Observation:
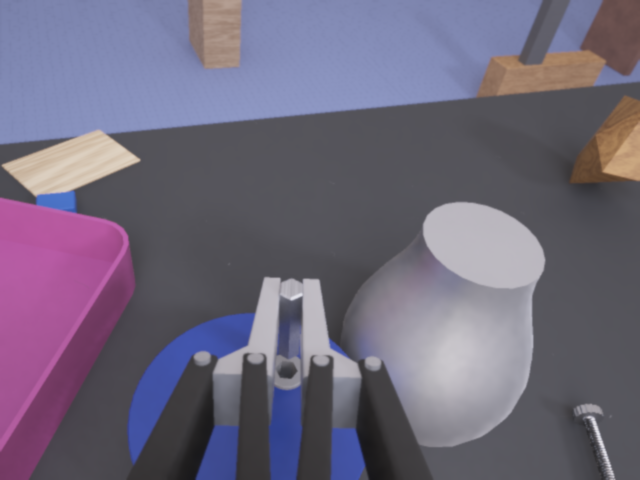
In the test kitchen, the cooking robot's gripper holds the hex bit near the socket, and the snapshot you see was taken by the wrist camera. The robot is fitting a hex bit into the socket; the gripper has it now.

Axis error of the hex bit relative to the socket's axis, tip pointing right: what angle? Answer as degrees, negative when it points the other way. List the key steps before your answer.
Tip at (288, 350)
30 mm back along its center line: (290, 312)
If it were straight, that would be at (295, 306)
The difference has a component of 4.5 px left
At about 2.55 px/mm, that's 4.5 / 2.55 = 1.8 mm
Its tail end leans asin(1.8 / 30) = 3° that way, so its tip points right
Final answer: 3

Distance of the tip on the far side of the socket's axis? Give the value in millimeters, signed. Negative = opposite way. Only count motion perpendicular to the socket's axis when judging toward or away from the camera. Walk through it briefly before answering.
Tip at (288, 350), socket at (286, 369)
Gap along the axis ≈ 13.0 mm
Pushed straight in, it lands at (286, 366)
Its miss has a component of 3.1 px away from the camera
Scale that way ≈ 1.93 px/mm
Offset = 3.1 / 1.93 = 1.6 mm
Final answer: 1.6

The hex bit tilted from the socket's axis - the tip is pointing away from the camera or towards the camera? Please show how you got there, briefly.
If it were straight, the hex bit would be seen about 35° from end-on
It's seen about 29° from end-on
Its tail end leans 35 - 29 = 6° towards the camera, so its tip points away from the camera
Final answer: Away

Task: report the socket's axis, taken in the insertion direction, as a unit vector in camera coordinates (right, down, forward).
[-0.14, 0.72, 0.68]

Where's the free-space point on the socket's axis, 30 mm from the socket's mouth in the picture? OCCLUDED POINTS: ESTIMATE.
(293, 329)

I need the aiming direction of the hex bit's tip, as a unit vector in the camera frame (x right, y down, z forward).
[-0.07, 0.65, 0.76]

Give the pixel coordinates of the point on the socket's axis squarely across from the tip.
(289, 353)
